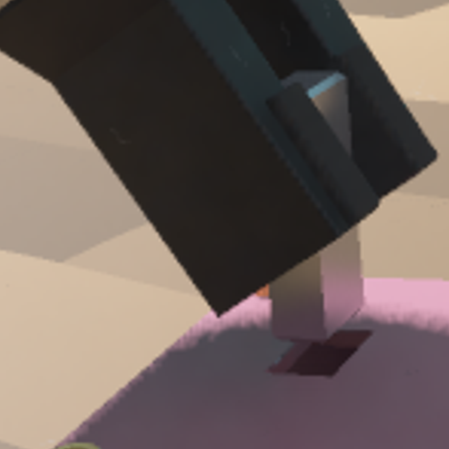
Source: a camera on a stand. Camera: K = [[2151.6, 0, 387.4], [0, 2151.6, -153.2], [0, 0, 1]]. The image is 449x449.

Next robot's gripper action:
It's lined up and straight, so push it straight in.

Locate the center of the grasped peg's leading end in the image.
[320, 326]

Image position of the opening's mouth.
[320, 351]

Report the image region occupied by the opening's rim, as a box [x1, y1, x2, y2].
[266, 328, 372, 375]

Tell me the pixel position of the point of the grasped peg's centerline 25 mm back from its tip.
[302, 114]

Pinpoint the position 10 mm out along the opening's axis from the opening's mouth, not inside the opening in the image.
[312, 268]

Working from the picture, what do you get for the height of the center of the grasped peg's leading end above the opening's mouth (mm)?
3.1 mm

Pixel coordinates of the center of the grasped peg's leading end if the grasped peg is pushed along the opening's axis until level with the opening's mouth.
[322, 351]

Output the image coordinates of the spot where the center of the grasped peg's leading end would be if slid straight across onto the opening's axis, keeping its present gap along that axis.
[317, 326]
